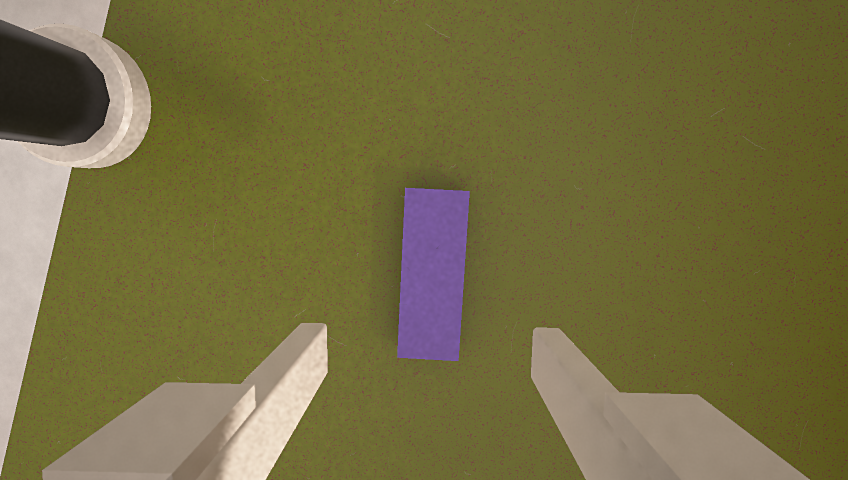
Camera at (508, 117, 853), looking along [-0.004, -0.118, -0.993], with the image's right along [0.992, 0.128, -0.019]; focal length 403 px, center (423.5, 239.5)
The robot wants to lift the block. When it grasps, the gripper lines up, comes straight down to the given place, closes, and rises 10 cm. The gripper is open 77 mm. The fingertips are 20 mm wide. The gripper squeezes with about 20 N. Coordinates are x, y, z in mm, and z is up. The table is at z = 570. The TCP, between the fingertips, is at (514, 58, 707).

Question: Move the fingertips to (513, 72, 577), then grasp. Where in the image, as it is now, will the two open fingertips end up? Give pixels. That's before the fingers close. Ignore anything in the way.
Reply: (376, 258) and (487, 260)

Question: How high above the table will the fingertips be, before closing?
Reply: 7 mm

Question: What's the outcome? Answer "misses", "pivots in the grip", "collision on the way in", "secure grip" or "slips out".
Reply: secure grip

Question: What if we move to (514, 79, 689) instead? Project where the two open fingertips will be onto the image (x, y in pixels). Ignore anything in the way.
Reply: (343, 285) and (528, 288)

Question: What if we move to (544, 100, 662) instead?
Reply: (421, 238) and (583, 240)

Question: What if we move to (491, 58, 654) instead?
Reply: (308, 302) and (459, 305)

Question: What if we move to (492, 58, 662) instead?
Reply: (305, 307) and (462, 310)

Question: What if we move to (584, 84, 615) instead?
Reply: (487, 263) and (617, 265)

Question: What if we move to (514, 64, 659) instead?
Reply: (353, 299) and (509, 302)

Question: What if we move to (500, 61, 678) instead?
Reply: (313, 313) and (485, 317)

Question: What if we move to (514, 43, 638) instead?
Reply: (356, 326) and (496, 329)
